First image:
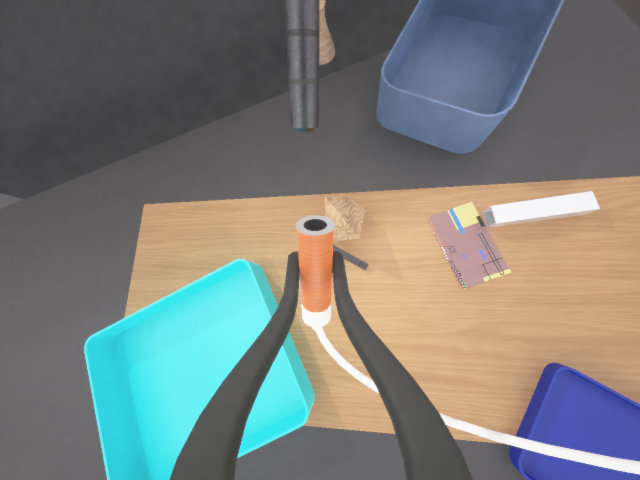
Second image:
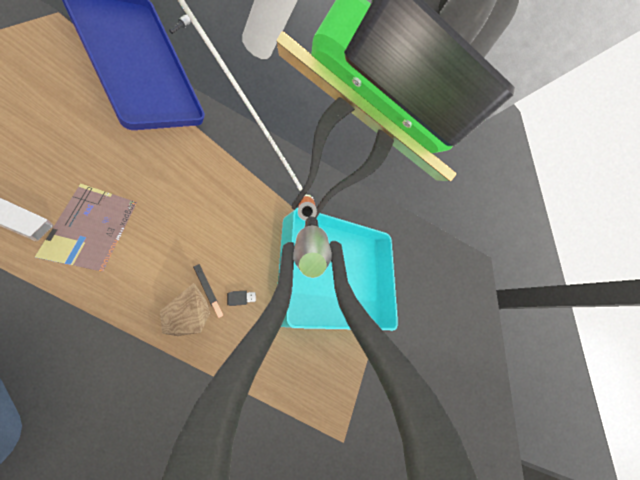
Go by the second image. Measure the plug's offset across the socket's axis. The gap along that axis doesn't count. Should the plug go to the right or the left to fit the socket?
It should go to the left.
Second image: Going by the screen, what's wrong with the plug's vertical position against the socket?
It's low
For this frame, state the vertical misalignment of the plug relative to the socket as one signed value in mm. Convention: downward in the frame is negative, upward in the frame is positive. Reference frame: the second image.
-0.8 mm
